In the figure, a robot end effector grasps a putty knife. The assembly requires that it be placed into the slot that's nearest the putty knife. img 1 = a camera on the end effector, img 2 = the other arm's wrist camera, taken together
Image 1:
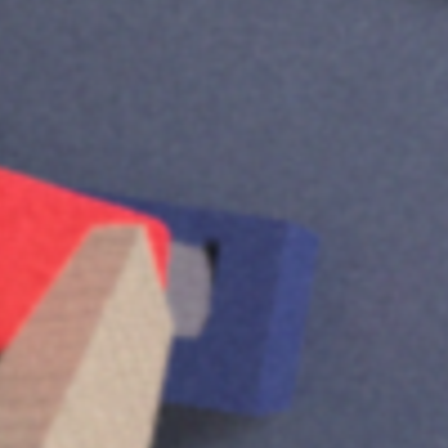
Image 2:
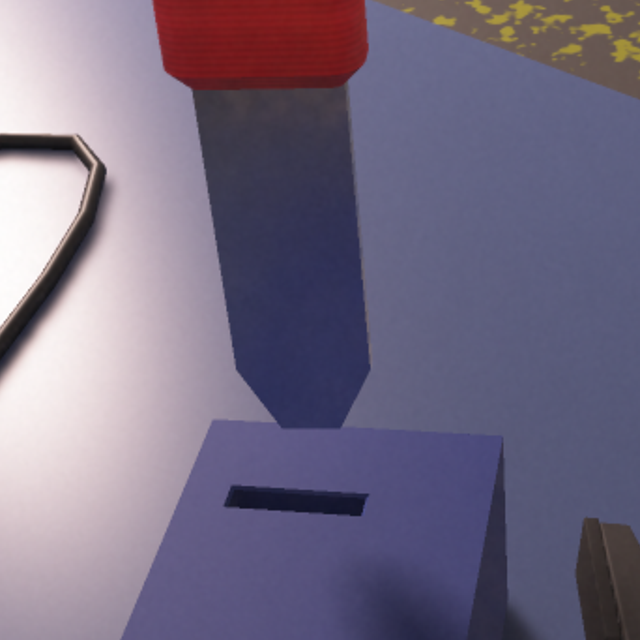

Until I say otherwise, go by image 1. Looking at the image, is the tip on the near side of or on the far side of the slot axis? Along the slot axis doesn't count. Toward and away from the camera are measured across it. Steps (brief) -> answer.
Image 1: tip at (206, 295), slot at (203, 283)
Image 2: tip at (311, 425), slot at (296, 500)
Let g be the gap along the axis, d the offset away from image 1's camera, and s the offset downward in image 1
s ≈ 1.9 mm
In image 1 it looks -0.8 mm out along the axis: 0.3 g + 0.96 d - 0.01 s = -0.8
In image 2 it looks 7.7 mm out along the axis: 0.74 g - 0.63 d - 0.22 s = 7.7
Solving: g = 8.1 mm, d = -3.4 mm
=> Near side
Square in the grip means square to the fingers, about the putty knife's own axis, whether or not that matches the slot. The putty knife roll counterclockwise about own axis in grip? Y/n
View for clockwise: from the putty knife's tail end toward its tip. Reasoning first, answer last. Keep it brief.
Across its tip, its midline runs from (204, 313) to (207, 276)
Square in the fingers, that would run from (206, 314) to (205, 276)
So it's rolled about 6° clockwise
=> No
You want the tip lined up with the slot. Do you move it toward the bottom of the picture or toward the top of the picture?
Up
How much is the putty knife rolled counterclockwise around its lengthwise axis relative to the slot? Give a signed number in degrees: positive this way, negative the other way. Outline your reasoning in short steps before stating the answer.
Across its tip, its midline runs from (204, 313) to (207, 276)
Matched to the slot, that would run from (203, 313) to (209, 276)
So it's rolled about 5° counterclockwise
=> 5
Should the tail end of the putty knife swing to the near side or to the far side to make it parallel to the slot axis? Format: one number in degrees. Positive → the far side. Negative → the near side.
3
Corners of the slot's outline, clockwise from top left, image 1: (203, 239), (219, 242), (204, 327), (188, 324)
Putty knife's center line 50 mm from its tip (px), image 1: (112, 281)
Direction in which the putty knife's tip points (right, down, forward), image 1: [-0.02, 0.07, 1.00]
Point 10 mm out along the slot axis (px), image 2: (285, 431)
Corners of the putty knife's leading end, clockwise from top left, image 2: (283, 423), (341, 423), (340, 428), (281, 428)
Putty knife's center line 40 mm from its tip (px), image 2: (268, 72)
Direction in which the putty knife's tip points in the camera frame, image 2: [0.05, 0.79, 0.61]
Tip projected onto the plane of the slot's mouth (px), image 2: (319, 481)
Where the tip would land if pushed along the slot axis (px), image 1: (220, 297)
